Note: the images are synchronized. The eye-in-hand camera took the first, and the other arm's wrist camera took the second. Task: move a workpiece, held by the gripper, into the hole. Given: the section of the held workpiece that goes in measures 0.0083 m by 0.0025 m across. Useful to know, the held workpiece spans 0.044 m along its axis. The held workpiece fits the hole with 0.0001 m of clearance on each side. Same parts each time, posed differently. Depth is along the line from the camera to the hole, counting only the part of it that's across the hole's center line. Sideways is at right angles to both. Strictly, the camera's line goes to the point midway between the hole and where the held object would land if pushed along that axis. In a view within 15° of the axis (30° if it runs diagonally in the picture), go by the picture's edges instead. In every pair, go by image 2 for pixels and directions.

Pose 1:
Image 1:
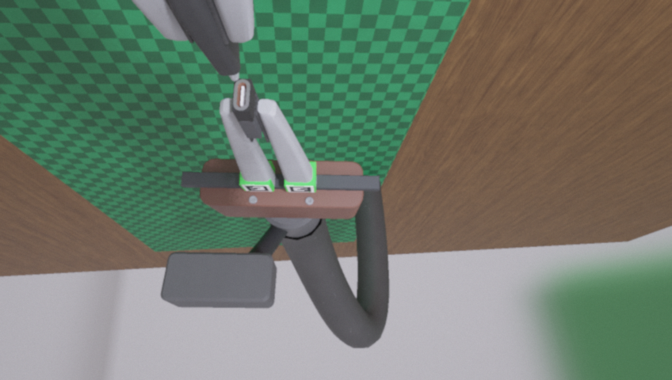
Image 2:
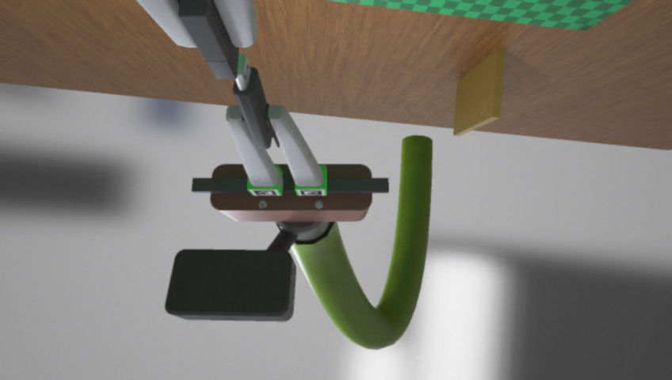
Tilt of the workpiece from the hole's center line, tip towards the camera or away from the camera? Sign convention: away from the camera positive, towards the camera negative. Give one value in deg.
8
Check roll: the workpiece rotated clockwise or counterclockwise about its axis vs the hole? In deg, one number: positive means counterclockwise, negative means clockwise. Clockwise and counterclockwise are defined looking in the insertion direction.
6
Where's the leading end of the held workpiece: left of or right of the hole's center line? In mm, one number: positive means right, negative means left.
2.3

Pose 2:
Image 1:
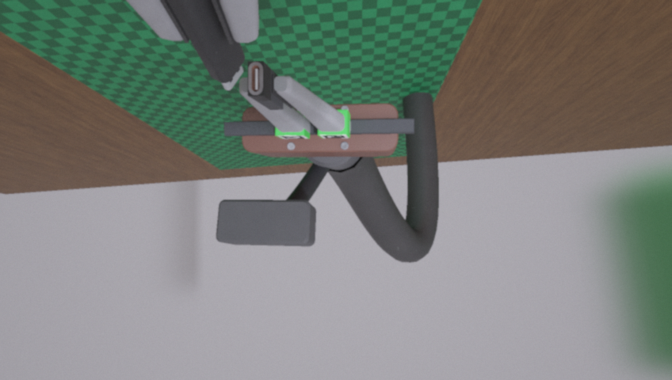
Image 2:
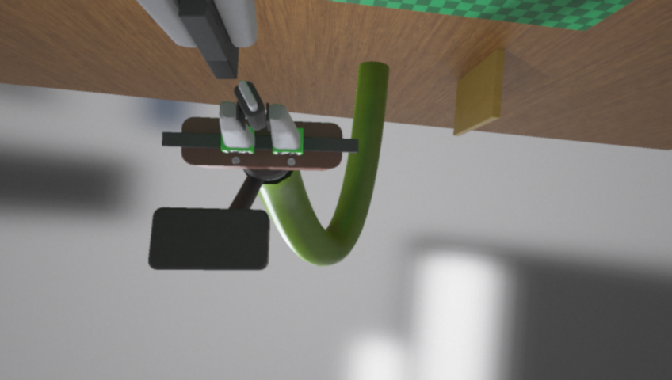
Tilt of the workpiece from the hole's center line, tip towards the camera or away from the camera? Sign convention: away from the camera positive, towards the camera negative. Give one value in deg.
-16
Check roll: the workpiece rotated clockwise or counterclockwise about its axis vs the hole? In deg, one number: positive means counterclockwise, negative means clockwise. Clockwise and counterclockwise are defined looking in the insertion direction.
-28
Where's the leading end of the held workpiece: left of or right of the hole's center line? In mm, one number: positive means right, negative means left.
0.7

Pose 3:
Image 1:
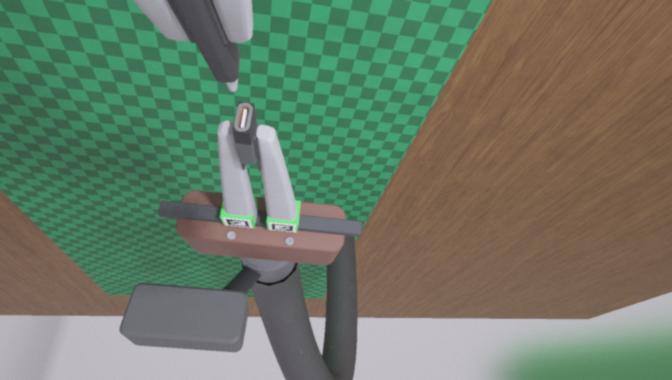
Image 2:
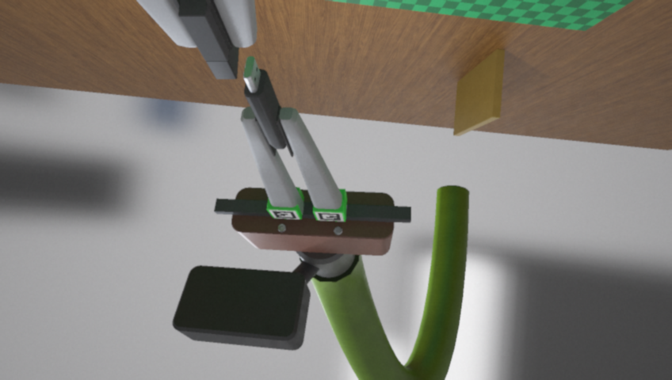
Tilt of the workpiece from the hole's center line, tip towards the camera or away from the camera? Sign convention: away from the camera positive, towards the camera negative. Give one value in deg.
10
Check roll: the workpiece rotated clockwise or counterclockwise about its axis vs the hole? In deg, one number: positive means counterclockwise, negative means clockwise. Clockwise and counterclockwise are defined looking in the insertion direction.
4
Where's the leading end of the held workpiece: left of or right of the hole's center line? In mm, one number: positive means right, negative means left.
4.3
